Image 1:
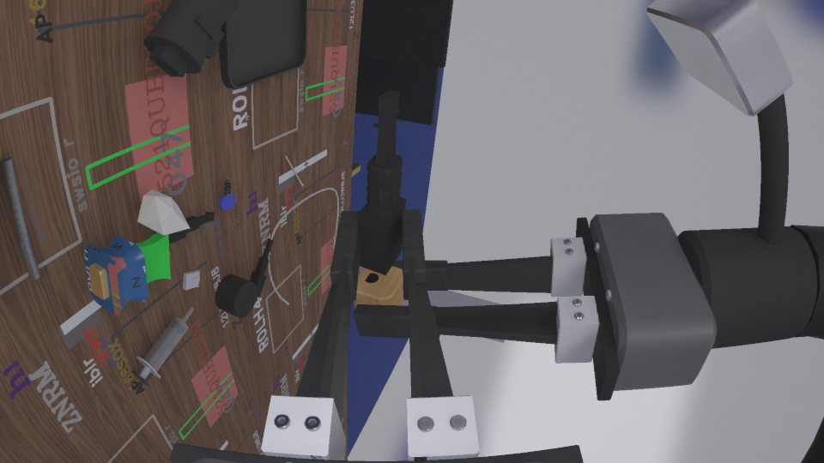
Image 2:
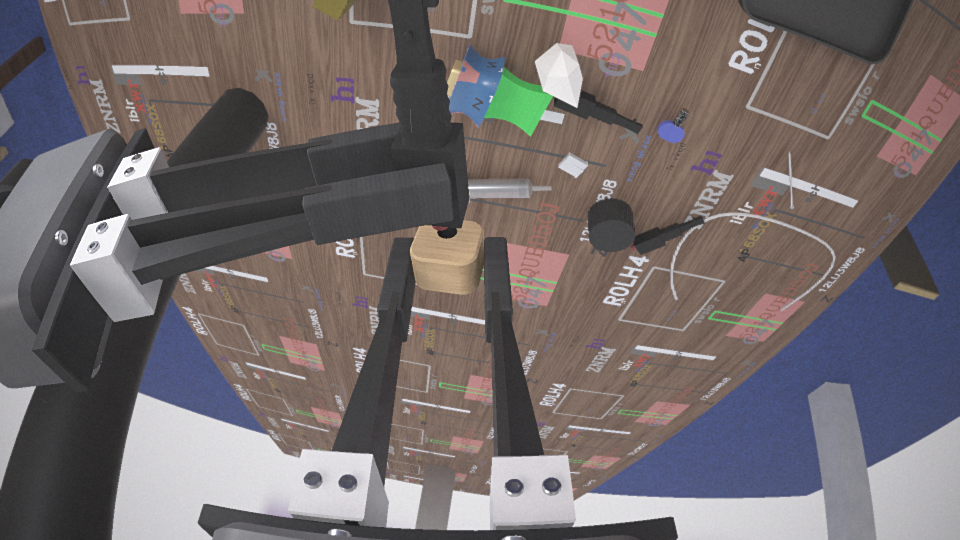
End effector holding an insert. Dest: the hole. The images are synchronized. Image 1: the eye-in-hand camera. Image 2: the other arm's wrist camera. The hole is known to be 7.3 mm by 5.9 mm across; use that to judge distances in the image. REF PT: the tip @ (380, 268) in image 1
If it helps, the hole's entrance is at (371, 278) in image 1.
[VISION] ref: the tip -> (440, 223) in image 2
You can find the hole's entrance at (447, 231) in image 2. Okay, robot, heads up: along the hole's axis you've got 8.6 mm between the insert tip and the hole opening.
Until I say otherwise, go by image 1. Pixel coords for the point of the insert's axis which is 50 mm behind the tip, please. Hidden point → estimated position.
(384, 180)
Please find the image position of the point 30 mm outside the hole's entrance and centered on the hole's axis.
(366, 230)
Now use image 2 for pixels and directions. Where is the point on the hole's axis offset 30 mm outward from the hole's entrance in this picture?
(440, 162)
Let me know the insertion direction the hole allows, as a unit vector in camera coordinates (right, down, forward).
[0.03, 0.68, 0.73]
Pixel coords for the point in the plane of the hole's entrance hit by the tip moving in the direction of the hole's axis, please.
(443, 242)
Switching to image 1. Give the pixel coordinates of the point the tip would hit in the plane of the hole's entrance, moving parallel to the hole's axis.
(381, 281)
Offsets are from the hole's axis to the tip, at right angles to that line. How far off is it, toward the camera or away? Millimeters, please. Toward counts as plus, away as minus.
+3 mm
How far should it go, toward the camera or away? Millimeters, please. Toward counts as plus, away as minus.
-3 mm
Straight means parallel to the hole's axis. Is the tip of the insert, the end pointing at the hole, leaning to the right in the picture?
No
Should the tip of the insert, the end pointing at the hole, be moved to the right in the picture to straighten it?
Yes
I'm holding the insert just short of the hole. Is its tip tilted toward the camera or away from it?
Away from the camera.
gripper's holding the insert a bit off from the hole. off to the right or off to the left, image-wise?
to the right
